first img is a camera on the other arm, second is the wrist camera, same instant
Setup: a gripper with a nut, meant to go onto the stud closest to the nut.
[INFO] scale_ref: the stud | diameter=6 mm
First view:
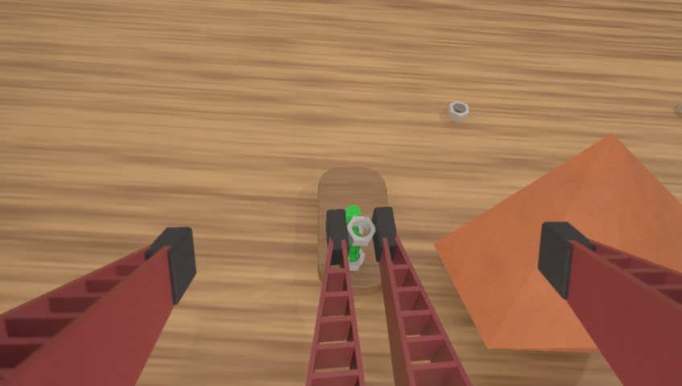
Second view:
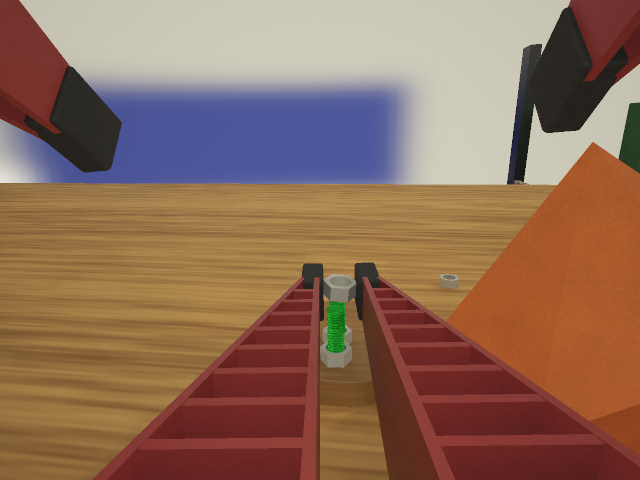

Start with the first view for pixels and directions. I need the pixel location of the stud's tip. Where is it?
(354, 236)
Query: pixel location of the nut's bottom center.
(359, 234)
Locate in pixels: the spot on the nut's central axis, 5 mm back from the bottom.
(361, 228)
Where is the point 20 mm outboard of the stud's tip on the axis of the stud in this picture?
(358, 209)
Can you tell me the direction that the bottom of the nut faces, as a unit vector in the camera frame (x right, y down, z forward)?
[-0.14, 0.47, 0.87]
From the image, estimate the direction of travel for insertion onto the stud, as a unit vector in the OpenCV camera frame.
[-0.06, 0.55, 0.83]
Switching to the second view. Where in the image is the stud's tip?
(335, 308)
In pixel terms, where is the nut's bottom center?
(339, 295)
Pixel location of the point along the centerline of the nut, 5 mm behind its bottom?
(340, 281)
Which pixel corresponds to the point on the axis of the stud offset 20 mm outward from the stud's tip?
(335, 251)
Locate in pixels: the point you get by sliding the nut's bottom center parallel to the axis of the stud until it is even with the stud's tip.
(339, 311)
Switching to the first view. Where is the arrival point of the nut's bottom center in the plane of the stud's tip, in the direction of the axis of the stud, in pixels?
(357, 241)
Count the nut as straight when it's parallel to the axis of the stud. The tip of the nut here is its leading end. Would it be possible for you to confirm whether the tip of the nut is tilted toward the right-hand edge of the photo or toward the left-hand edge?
It is tilted toward the left-hand edge.
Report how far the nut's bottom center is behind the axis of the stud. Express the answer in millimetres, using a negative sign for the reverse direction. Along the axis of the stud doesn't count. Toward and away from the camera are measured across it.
-1.8
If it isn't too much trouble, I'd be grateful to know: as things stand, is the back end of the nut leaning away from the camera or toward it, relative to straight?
Toward
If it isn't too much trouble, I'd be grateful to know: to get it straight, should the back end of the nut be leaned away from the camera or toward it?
Away
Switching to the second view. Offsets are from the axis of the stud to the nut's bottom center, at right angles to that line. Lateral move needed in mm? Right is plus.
-1.1 mm
